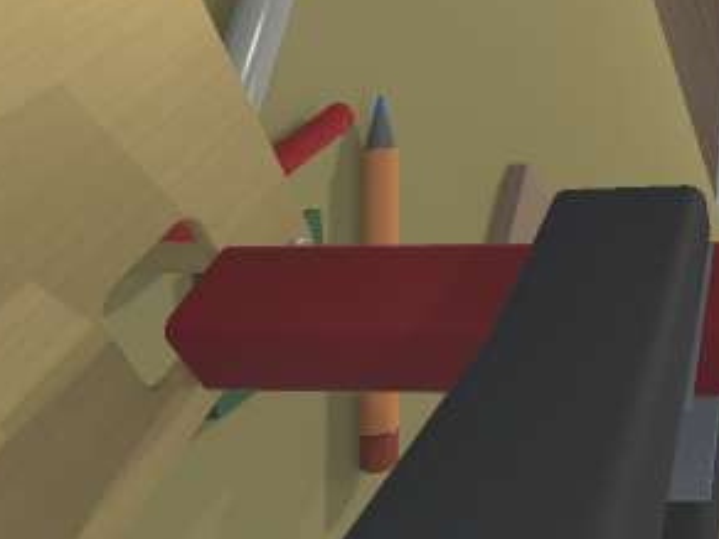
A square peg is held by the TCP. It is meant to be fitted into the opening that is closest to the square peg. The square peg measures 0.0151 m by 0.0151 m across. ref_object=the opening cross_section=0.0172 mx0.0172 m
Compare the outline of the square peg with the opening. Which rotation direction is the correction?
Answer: Clockwise
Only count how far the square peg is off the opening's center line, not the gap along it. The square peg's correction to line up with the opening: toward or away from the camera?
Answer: Toward
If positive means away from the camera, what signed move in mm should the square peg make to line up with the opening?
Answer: -5.6 mm
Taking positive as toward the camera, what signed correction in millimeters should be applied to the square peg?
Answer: +5.6 mm
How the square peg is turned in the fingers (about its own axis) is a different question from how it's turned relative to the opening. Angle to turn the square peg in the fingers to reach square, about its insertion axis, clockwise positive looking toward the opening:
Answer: +4.6°
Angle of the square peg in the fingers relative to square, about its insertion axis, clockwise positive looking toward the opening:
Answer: -4.6°
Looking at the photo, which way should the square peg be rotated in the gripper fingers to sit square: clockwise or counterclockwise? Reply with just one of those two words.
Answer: clockwise
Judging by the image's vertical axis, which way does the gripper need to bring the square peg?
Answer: Up
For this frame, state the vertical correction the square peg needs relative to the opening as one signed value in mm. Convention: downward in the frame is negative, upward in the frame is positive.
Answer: +2.0 mm
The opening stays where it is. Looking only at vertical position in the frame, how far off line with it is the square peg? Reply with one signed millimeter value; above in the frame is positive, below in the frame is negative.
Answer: -2.0 mm
